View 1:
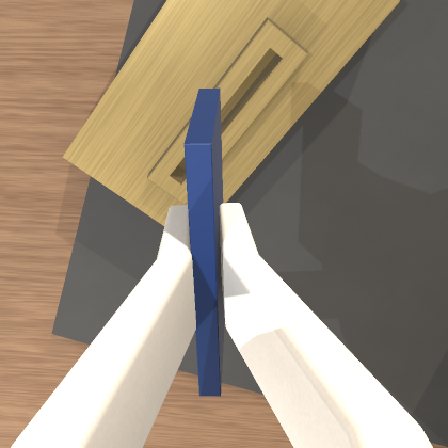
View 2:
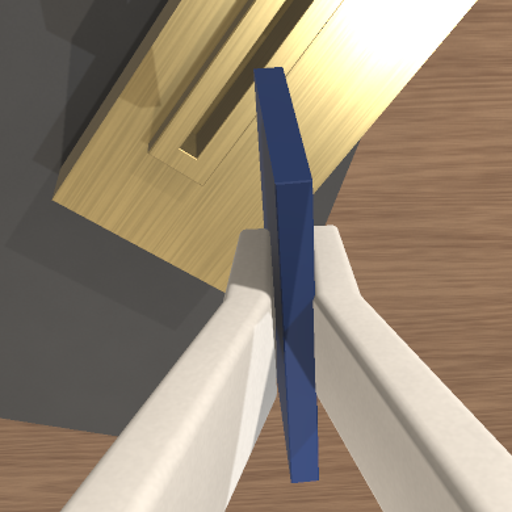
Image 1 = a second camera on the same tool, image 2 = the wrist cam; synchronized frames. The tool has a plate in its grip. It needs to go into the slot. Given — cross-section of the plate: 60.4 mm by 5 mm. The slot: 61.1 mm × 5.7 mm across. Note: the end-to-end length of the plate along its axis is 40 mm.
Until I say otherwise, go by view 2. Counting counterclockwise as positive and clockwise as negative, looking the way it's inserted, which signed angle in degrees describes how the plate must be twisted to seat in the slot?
-39°

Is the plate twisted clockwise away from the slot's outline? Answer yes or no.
No

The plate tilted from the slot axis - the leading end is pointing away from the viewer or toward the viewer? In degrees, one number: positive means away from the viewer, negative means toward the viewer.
-1

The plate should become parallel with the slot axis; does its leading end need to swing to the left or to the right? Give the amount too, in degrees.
0°
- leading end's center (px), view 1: (213, 204)
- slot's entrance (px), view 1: (222, 120)
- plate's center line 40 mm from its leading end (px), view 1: (204, 286)
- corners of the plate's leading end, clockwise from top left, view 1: (199, 88), (220, 87), (225, 300), (208, 300)
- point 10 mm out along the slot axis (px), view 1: (222, 129)
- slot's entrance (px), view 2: (250, 67)
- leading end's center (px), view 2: (276, 219)
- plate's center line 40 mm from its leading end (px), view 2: (300, 355)
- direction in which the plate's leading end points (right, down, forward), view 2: [-0.11, -0.62, 0.78]
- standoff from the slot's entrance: 76 mm
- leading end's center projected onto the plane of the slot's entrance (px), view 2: (252, 72)
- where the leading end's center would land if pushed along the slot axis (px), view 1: (221, 117)

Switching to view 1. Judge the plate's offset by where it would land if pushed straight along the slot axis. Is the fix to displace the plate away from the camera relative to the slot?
Yes

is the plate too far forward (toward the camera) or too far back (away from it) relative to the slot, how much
too far forward, 1 mm
